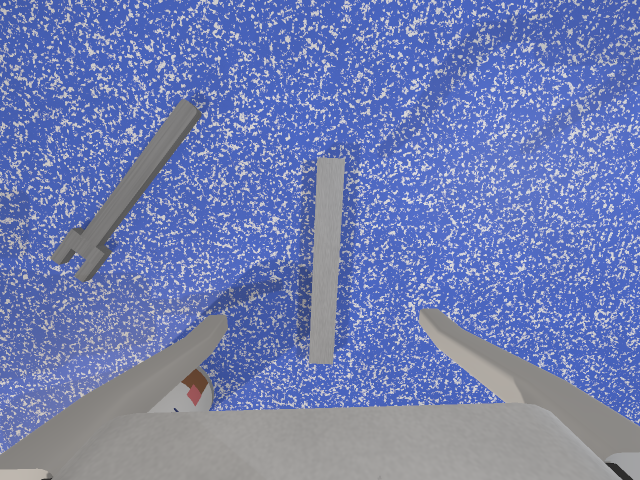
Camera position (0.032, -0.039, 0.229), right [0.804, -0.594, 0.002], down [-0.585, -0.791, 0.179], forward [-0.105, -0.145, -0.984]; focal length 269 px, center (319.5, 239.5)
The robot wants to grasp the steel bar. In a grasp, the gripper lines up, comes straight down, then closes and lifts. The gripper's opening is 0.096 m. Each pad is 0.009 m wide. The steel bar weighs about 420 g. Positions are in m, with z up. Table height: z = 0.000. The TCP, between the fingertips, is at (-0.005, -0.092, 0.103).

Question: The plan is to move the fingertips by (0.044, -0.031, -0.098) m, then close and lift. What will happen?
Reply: A finger hits the steel bar on the way in.
